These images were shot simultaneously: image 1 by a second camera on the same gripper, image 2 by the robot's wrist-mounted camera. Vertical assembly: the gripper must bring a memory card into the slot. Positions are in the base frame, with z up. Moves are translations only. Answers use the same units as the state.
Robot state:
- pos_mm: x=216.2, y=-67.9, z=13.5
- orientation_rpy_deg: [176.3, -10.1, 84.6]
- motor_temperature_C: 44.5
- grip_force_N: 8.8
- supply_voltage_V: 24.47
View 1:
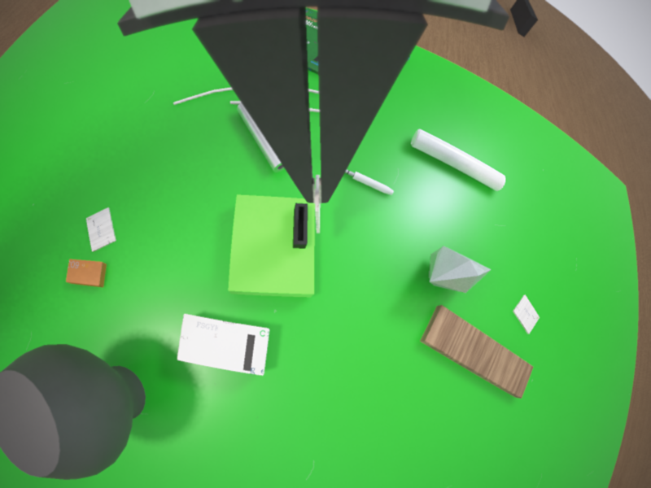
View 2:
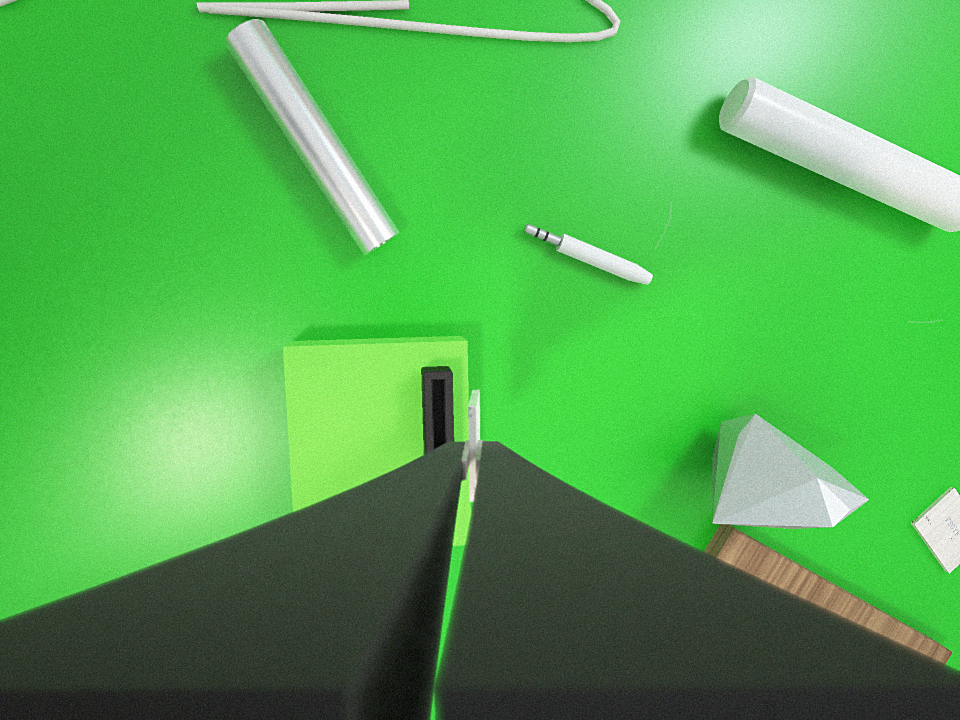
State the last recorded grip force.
8.8 N
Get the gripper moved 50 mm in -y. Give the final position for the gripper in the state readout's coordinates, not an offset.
x=216.2, y=-117.9, z=13.5
